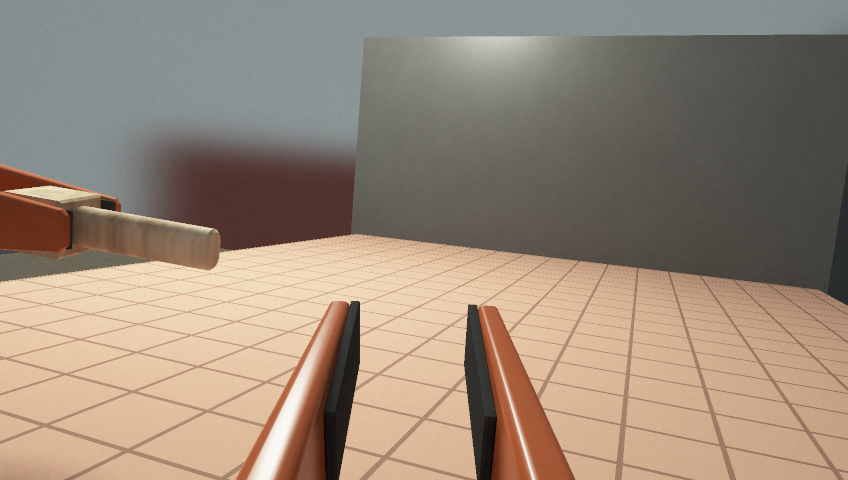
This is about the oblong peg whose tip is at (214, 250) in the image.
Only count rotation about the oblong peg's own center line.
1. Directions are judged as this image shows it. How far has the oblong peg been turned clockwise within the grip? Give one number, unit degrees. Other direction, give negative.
0
